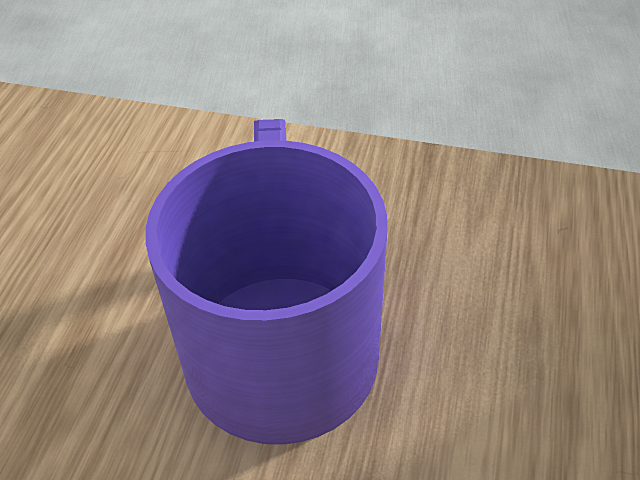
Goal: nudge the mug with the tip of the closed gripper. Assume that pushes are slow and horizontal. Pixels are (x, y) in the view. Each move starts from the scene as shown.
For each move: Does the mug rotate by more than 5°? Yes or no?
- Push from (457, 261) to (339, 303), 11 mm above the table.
No
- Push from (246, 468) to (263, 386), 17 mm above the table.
No
